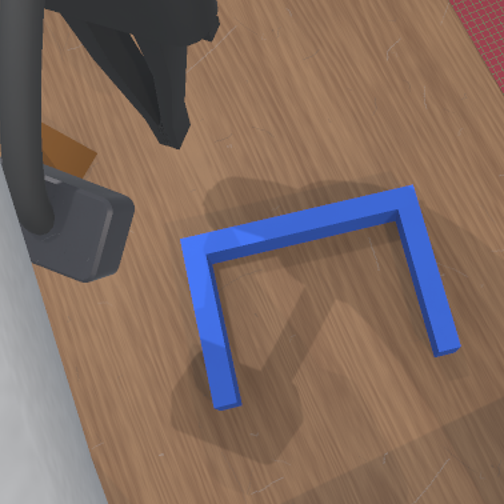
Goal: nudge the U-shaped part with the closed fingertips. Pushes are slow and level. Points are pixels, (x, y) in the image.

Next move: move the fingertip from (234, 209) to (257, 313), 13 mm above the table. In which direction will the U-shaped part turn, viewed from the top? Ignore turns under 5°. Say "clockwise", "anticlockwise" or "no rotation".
anticlockwise
